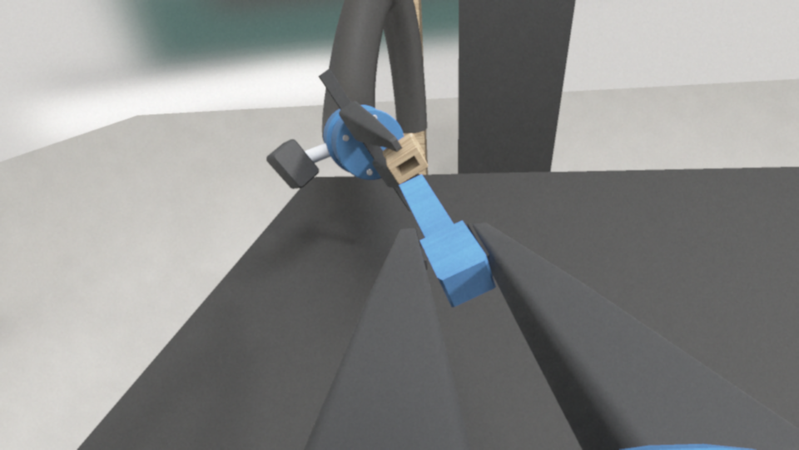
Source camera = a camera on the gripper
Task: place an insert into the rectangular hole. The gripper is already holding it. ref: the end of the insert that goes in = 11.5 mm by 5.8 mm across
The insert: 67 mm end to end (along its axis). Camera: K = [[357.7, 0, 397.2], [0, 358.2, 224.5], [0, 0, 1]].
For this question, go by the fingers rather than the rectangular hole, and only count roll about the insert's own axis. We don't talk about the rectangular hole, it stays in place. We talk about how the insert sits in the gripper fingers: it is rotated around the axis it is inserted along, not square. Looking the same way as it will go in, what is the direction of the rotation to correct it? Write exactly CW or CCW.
CW

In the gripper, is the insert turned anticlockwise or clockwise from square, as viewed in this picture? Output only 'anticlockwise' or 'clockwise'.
anticlockwise

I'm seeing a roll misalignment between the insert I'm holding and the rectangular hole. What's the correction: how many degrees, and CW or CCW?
9° CCW

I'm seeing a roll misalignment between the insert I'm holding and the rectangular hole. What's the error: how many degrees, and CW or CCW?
9° CW

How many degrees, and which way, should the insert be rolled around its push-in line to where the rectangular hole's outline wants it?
9° counterclockwise.

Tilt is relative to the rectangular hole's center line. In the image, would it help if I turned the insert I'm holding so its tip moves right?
Yes

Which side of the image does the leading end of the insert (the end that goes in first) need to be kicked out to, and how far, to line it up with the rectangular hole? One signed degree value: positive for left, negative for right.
-6°

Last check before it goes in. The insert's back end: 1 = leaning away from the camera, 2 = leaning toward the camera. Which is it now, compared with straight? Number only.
1

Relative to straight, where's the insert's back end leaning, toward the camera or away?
It's leaning away from the camera.
